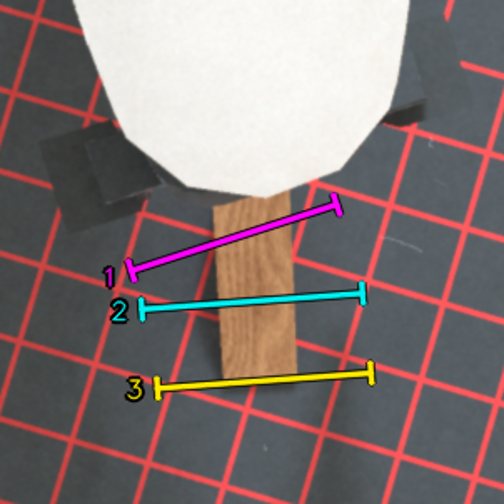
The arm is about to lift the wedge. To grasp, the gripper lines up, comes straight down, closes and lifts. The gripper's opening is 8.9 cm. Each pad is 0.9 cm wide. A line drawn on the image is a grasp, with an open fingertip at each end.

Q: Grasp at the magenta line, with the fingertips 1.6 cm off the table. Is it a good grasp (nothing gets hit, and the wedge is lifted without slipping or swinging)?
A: Yes.
